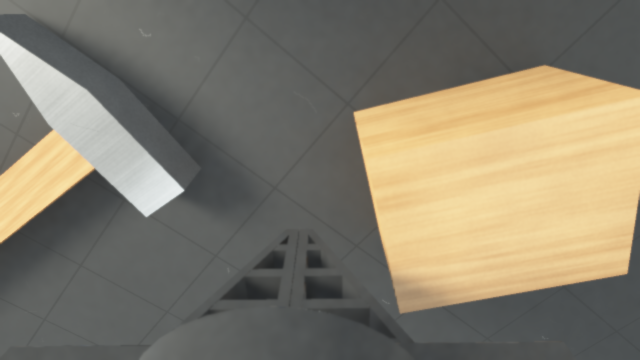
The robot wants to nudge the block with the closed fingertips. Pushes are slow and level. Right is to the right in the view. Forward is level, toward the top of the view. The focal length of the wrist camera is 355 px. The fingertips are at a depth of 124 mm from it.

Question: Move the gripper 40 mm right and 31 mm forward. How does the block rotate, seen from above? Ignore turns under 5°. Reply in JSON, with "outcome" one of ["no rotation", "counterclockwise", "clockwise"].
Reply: {"outcome": "clockwise"}

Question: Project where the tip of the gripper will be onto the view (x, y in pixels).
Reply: (424, 163)

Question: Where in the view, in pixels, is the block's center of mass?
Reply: (475, 184)

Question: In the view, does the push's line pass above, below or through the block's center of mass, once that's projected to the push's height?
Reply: Above it

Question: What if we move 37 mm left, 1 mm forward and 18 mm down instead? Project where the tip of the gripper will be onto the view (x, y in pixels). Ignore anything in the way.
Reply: (210, 213)

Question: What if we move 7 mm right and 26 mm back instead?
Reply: (319, 300)
